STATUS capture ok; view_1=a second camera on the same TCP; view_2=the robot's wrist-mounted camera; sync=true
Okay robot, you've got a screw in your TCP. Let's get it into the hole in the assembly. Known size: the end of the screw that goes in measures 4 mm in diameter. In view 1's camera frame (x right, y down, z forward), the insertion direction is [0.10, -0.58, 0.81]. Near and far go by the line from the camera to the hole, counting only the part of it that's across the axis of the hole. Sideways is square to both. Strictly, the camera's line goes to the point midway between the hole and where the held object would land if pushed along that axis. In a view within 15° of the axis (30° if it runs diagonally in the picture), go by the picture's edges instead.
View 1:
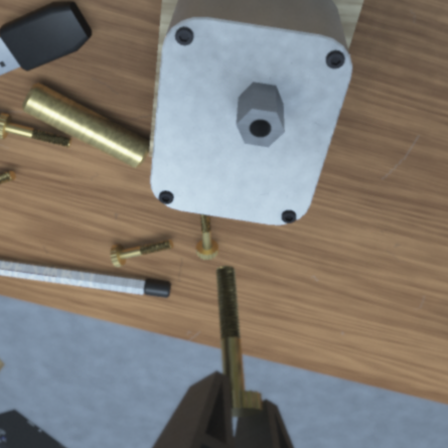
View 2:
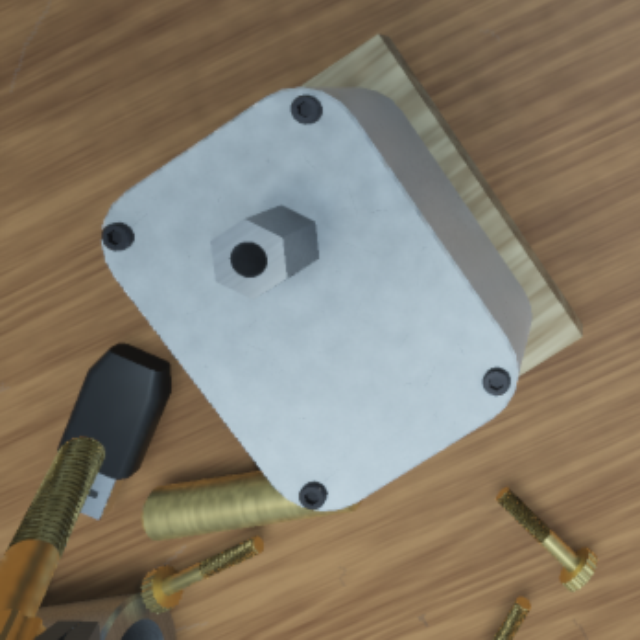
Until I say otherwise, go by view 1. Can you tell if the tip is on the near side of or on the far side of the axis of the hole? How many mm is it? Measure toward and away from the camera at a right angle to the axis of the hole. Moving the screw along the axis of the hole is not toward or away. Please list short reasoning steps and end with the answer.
View 1: tip at [225, 268], hole at [260, 128]
View 2: tip at [82, 453], hole at [248, 259]
Let g be the gap along the axis, d the offset away from view 1's camera, and s the offset to the right in view 1
s ≈ -6.2 mm
In view 1 it looks 28.6 mm out along the axis: 0.56 g + 0.83 d + 0.03 s = 28.6
In view 2 it looks 9.6 mm across the axis (down is positive): 0.97 d - 0.24 s = 9.6
Solving: g = 39.0 mm, d = 8.4 mm
Answer: Far side, 8.4 mm
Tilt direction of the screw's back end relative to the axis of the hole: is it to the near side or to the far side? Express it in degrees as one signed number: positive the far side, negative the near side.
20
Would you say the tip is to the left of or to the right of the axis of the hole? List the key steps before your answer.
Tip at [225, 268], hole at [260, 128]
Gap along the axis ≈ 39.2 mm
Pushed straight in, it lands at [234, 154]
Its miss has a component of 24.3 px left
Scale that way ≈ 3.94 px/mm
Offset = 24.3 / 3.94 = 6.2 mm
Answer: Left
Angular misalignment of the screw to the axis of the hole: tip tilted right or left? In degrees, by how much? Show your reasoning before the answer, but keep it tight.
Tip at [225, 268]
20 mm back along its center line: [233, 372]
If it were straight, that would be at [218, 356]
The difference has a component of 15.2 px right
At about 5.61 px/mm, that's 15.2 / 5.61 = 2.7 mm
Its back end leans asin(2.7 / 20) = 8° that way, so its tip points left
Answer: Left, 8 degrees
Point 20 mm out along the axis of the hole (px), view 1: [259, 178]
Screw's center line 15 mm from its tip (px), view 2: [27, 566]
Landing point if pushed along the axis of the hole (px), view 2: [258, 327]
